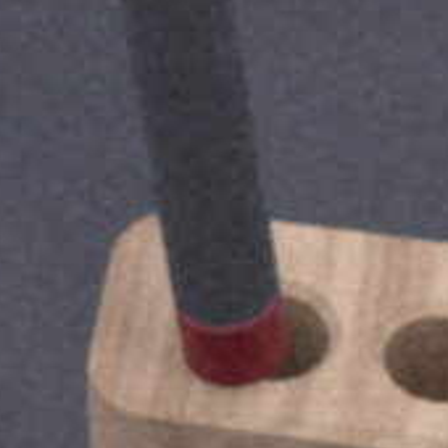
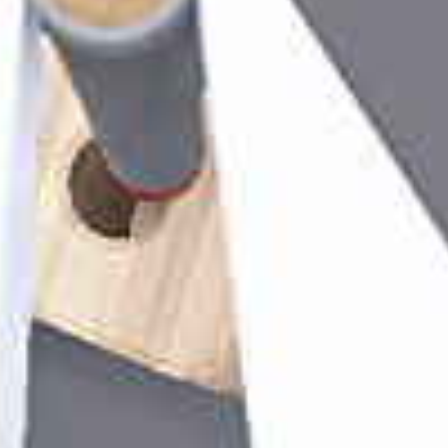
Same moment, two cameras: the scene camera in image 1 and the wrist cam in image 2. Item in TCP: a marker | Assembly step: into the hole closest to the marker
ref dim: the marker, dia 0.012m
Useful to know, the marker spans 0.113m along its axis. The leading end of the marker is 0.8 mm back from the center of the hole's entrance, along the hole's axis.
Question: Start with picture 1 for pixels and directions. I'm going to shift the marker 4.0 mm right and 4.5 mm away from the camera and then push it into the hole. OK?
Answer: Not yet. Swing the marker's tail end 7.6 degrees right, pivoting on its leading end. Then make that move, and push it straight in.

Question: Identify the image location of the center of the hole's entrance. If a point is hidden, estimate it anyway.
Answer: (273, 329)

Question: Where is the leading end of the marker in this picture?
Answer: (236, 353)

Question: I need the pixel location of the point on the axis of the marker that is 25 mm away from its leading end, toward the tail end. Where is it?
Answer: (211, 200)

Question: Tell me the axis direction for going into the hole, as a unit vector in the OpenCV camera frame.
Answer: [0.02, 0.72, 0.69]

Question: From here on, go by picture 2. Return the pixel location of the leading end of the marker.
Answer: (155, 150)

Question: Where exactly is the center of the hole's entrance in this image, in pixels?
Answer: (117, 181)

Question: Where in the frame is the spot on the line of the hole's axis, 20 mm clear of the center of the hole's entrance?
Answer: (83, 152)

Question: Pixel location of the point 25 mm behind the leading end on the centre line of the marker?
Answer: (147, 117)

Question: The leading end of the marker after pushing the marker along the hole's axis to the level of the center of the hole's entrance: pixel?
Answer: (156, 151)

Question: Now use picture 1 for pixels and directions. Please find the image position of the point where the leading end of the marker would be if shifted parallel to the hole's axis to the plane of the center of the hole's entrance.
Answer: (236, 357)

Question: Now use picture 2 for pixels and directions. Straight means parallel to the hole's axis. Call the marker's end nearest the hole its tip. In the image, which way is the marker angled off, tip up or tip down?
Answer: Tip up

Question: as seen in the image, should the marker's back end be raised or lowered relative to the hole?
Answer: it should be raised.
